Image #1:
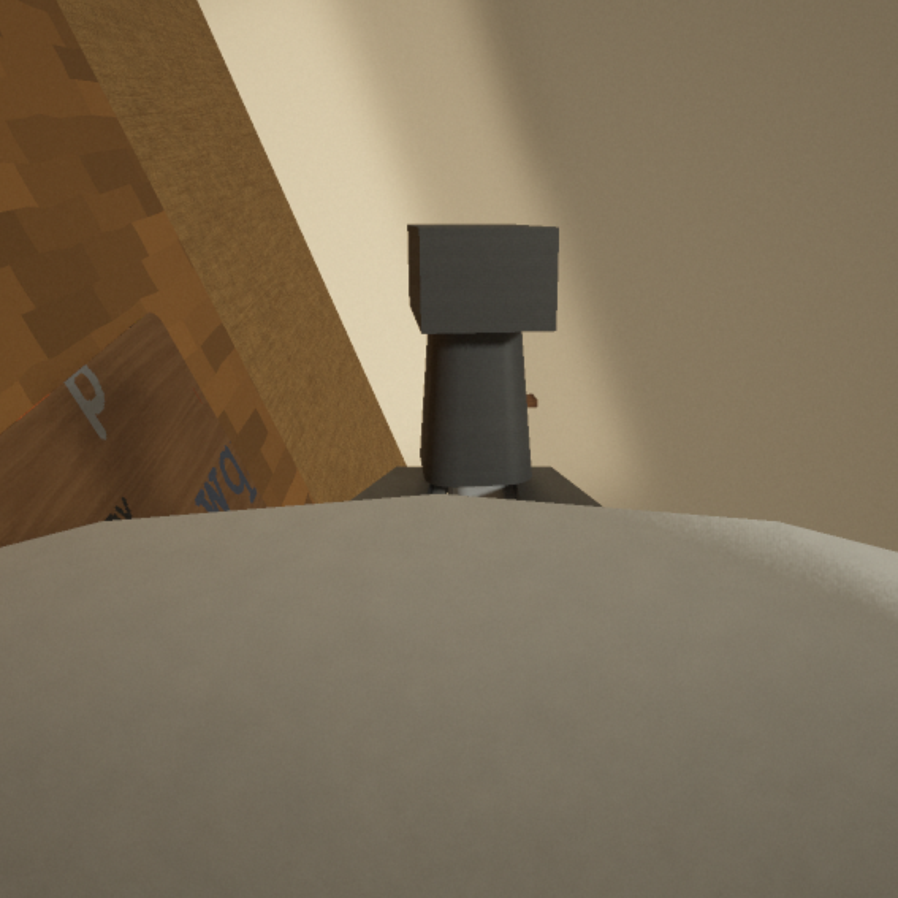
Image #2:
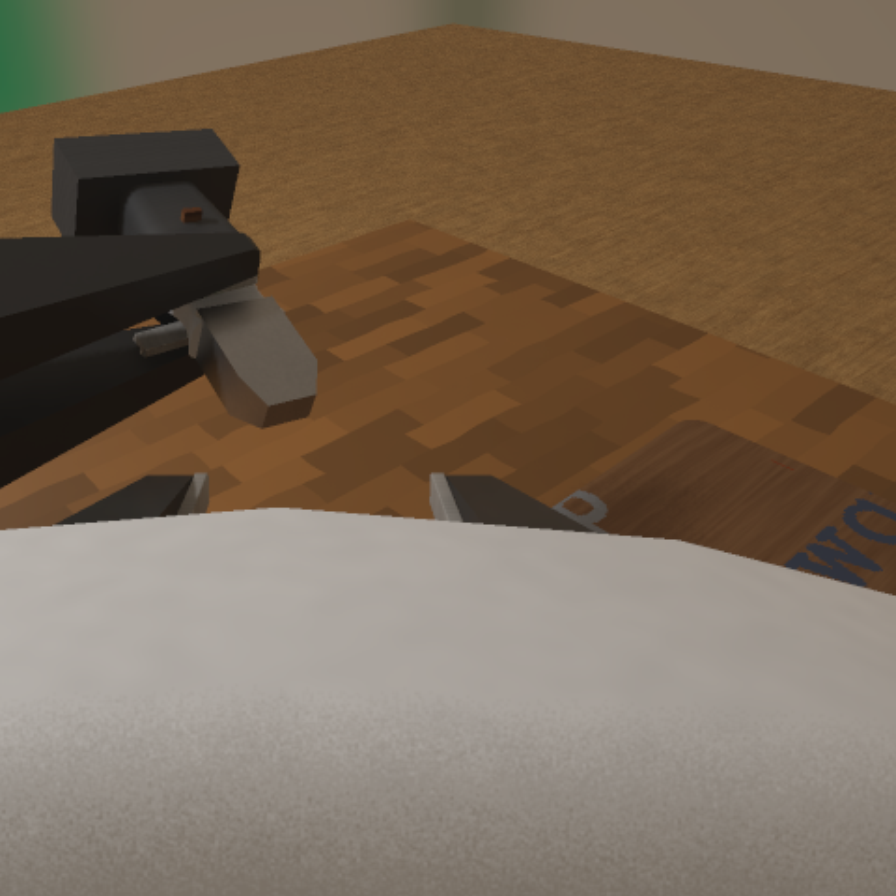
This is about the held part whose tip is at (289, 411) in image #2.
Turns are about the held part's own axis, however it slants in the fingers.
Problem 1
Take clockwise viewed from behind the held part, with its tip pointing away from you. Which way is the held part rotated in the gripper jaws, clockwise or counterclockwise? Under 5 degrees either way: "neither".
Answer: counterclockwise
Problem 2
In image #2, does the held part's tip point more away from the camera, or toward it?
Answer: toward
